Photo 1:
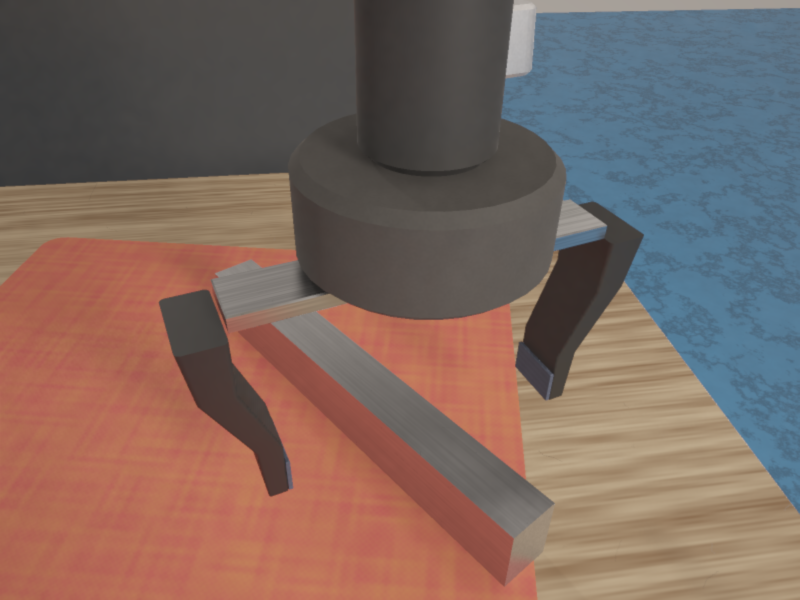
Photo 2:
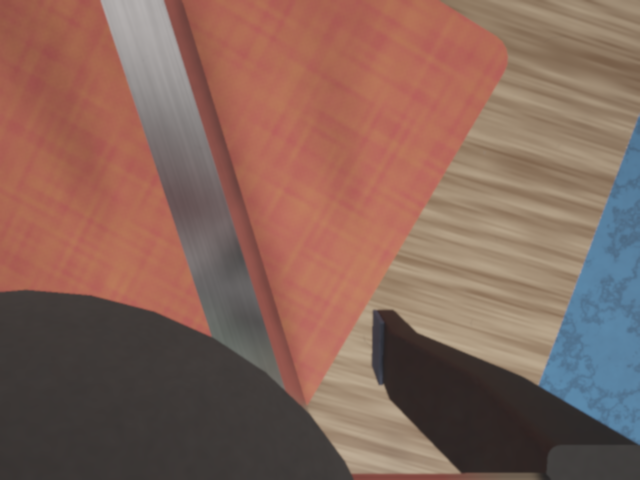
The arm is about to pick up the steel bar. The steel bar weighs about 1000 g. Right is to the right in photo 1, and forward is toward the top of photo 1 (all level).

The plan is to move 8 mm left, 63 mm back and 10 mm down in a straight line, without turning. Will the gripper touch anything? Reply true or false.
true
